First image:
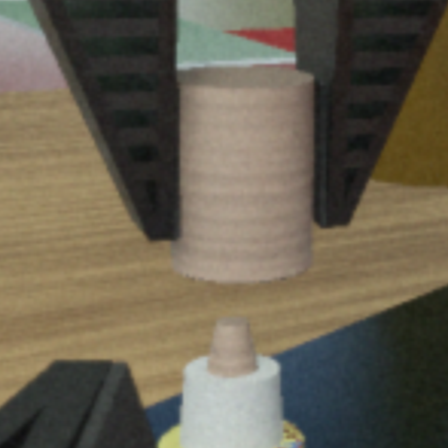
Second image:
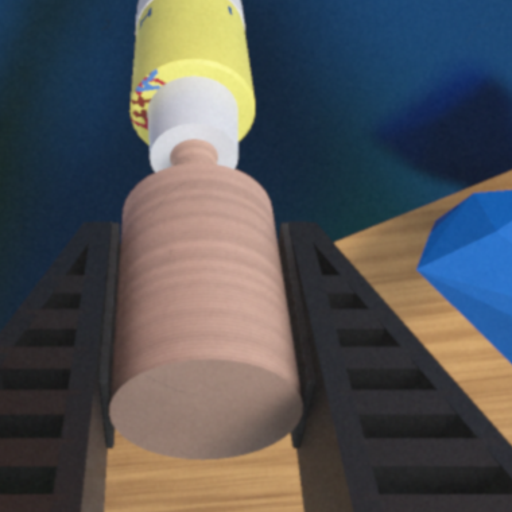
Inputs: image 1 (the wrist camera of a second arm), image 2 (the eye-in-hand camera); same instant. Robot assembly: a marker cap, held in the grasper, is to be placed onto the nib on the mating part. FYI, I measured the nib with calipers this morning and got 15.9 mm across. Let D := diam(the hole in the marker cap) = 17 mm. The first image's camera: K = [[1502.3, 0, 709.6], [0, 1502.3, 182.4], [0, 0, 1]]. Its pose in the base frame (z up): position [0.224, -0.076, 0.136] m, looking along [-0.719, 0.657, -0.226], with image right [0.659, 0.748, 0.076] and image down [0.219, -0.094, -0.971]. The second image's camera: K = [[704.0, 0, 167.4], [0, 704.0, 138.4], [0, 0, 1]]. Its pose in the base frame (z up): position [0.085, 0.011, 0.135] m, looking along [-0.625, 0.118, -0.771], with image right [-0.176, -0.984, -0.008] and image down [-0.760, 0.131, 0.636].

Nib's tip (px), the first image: (232, 321)
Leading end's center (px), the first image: (243, 263)
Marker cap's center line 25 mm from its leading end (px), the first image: (242, 102)
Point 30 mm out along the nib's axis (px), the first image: (233, 134)
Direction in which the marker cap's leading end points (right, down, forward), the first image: [-0.07, 0.97, 0.23]
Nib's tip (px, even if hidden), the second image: (195, 191)
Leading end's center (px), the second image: (197, 216)
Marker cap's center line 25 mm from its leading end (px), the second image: (204, 380)
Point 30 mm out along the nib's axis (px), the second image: (200, 361)
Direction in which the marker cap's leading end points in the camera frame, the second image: [0.00, -0.64, 0.77]
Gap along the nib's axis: 11.0 mm
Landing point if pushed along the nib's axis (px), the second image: (195, 163)
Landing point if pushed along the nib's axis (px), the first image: (242, 332)
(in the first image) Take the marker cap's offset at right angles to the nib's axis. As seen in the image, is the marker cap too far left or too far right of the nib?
Too far right
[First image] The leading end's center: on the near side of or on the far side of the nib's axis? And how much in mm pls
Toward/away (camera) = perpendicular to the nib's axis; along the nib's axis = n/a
Near side, 5.4 mm
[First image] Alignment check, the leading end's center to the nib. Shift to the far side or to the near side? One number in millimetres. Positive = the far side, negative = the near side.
5.4
